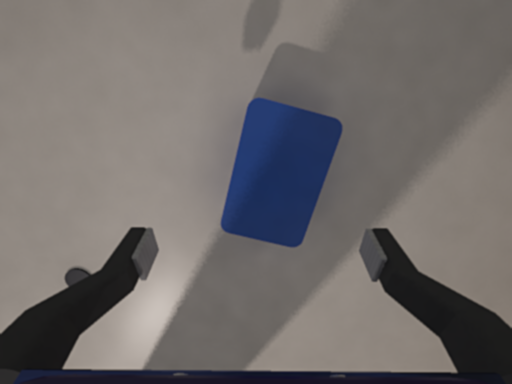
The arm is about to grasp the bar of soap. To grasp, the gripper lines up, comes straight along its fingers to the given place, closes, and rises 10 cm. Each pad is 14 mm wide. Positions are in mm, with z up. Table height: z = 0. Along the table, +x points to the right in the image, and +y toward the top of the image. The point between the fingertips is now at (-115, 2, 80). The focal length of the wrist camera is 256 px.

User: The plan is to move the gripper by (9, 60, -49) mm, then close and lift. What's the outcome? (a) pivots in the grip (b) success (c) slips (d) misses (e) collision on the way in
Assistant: d

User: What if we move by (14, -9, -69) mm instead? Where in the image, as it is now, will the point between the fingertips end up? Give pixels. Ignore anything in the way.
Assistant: (277, 202)

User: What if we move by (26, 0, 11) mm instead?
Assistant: (321, 253)

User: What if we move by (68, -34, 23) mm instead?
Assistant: (421, 339)

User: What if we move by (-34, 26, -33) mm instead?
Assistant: (195, 167)

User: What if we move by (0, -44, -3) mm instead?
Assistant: (258, 310)

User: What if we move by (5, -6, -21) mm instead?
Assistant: (268, 229)

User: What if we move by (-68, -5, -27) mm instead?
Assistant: (137, 222)
